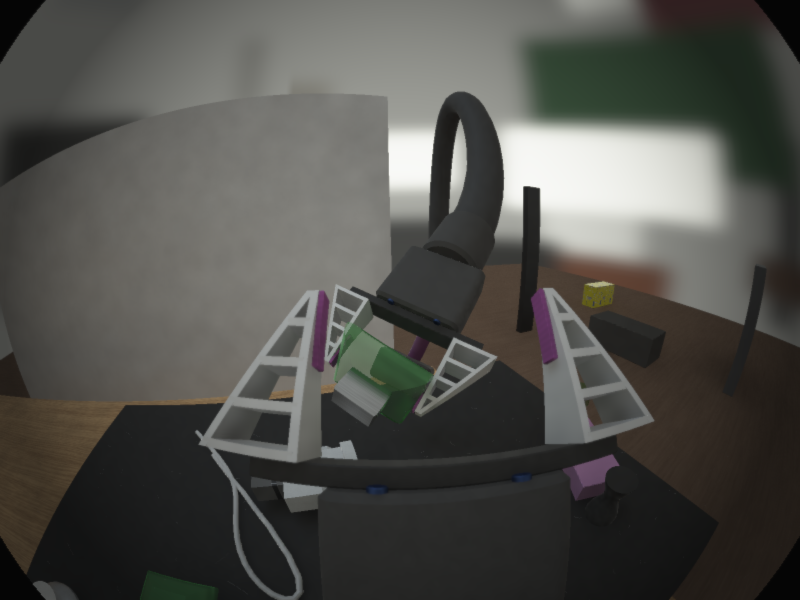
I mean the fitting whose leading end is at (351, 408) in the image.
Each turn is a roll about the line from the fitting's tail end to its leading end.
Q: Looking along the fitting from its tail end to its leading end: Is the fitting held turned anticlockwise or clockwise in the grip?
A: Anticlockwise

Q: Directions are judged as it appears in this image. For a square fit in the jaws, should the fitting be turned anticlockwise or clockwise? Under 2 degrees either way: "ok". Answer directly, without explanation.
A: Anticlockwise

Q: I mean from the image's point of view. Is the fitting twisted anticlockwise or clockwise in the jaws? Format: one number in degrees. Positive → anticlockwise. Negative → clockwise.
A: -11

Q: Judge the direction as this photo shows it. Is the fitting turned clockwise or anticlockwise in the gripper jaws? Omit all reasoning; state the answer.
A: Clockwise
